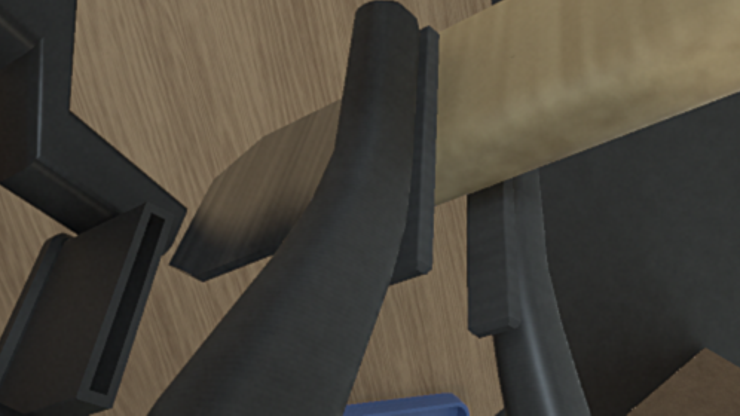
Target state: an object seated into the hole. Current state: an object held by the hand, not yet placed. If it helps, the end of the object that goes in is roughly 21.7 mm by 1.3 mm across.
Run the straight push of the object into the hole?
Not yet. Roll the object 11.8 deg anticlockwise, as seen from its tail end. Move the object 5.7 mm toward the bottom of the picture and 3.4 mm toward the viewer. Then push it straight in.
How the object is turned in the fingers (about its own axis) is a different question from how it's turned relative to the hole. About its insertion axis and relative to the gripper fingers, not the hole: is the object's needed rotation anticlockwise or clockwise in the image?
anticlockwise
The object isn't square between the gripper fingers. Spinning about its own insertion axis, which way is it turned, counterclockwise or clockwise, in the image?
clockwise
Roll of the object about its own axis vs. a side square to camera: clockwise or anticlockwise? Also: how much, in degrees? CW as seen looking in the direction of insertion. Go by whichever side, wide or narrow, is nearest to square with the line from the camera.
34.6 deg anticlockwise
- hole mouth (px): (131, 296)
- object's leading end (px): (193, 221)
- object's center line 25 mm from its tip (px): (336, 157)
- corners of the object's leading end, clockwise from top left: (213, 179), (216, 182), (171, 267), (167, 264)
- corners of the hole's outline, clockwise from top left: (151, 212), (165, 219), (107, 395), (88, 389)
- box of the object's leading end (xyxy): [167, 179, 216, 267]
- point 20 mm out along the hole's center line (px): (236, 253)
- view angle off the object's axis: 40.8 deg
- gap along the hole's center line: 11.1 mm
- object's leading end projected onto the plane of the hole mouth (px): (140, 245)
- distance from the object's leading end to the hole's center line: 6.6 mm
